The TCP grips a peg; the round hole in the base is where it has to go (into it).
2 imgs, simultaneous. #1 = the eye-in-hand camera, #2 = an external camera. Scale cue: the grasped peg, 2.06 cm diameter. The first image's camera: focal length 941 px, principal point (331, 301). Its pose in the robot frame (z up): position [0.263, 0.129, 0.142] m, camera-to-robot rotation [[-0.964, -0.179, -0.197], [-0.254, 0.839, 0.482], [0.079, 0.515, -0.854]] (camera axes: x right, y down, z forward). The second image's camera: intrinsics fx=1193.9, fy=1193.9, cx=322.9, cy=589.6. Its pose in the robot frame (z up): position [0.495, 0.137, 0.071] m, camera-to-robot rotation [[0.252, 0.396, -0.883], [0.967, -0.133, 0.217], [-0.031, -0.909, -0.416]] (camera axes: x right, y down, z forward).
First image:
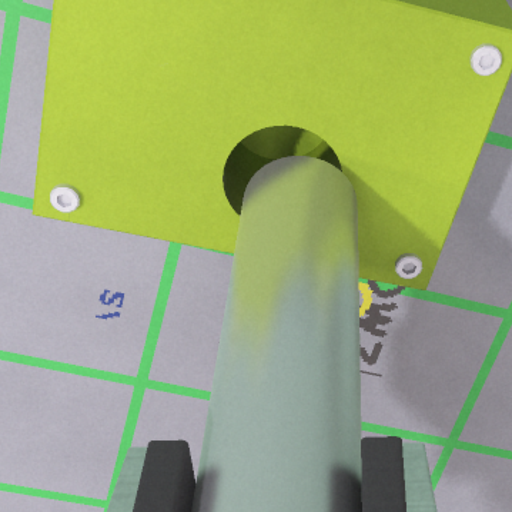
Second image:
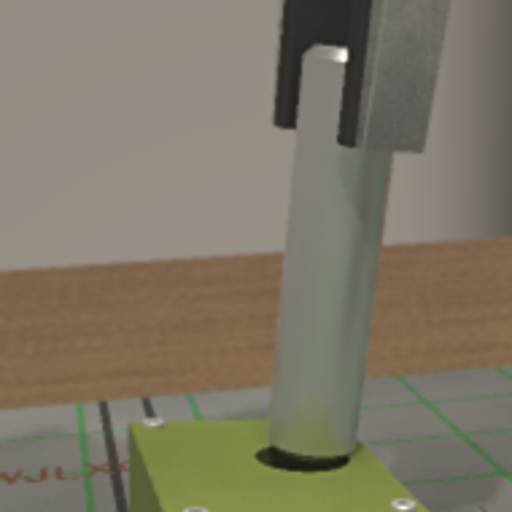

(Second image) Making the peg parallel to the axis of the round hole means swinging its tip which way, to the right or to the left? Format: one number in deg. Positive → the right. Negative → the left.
+3.4
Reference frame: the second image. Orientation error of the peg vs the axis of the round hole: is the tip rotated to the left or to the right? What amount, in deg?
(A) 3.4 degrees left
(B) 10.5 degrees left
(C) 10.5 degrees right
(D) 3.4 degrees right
A
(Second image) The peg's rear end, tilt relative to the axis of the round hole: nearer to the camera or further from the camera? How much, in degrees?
2.6 degrees nearer
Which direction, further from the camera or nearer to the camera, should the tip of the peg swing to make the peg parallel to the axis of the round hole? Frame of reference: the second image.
nearer
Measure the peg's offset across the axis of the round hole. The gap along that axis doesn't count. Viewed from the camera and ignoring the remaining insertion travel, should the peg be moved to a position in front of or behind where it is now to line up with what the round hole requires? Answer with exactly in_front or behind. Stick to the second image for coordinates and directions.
in_front
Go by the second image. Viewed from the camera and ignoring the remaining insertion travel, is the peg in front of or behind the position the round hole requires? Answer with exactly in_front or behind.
behind
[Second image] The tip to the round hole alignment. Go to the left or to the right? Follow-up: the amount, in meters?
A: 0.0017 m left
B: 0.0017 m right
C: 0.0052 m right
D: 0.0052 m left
A
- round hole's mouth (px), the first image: (282, 180)
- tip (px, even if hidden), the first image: (300, 200)
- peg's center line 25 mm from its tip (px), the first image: (294, 283)
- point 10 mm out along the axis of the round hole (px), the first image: (283, 209)
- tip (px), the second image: (310, 449)
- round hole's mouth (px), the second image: (302, 457)
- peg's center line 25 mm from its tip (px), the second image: (322, 342)
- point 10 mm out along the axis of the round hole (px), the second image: (304, 414)
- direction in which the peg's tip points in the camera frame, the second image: [-0.11, 0.89, 0.44]
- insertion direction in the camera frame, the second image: [-0.05, 0.92, 0.40]
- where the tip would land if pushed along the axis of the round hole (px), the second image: (310, 452)
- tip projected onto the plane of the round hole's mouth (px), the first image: (300, 198)
